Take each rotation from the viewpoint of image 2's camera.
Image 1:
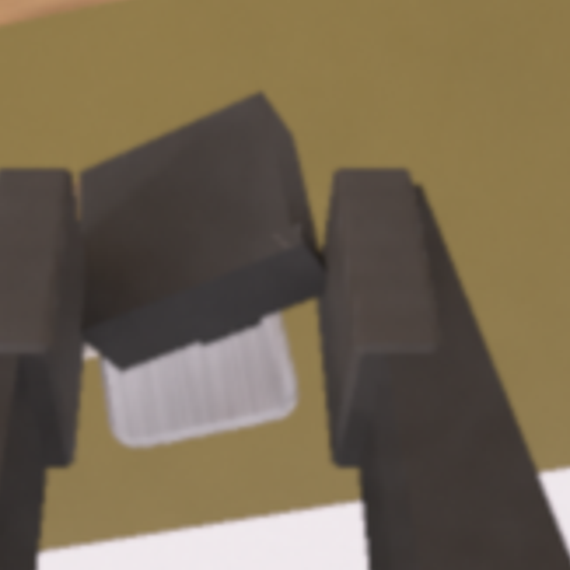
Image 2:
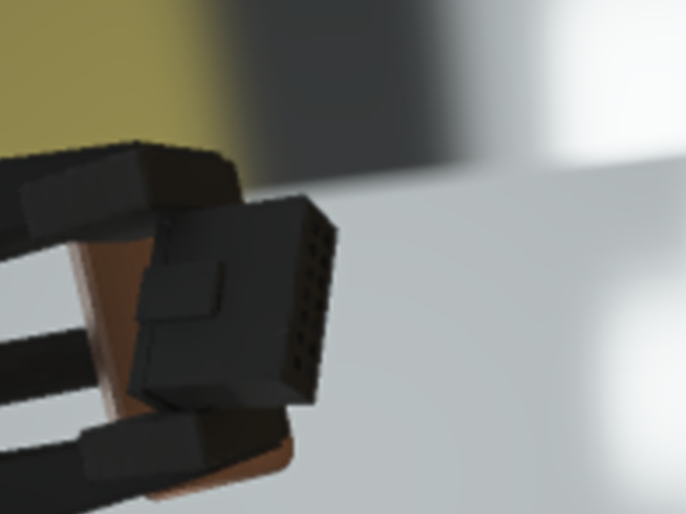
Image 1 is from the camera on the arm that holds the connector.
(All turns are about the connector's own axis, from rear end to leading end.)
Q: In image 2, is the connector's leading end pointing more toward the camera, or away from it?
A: Toward
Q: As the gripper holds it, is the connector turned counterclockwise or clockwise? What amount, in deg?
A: Clockwise, 28°
